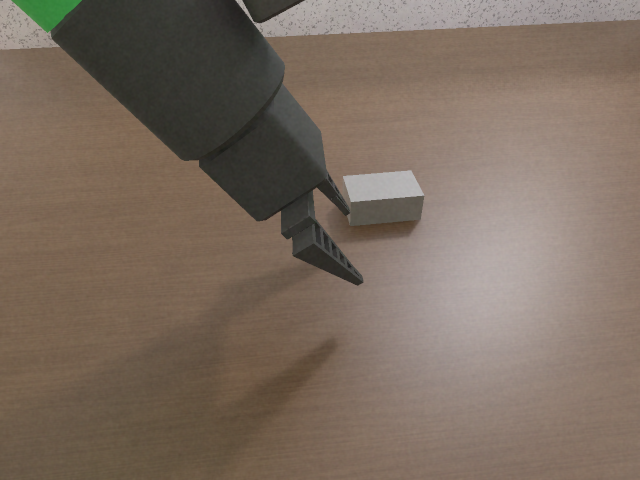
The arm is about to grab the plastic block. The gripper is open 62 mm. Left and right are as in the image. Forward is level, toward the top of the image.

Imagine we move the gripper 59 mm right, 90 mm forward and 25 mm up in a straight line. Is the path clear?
Yes.
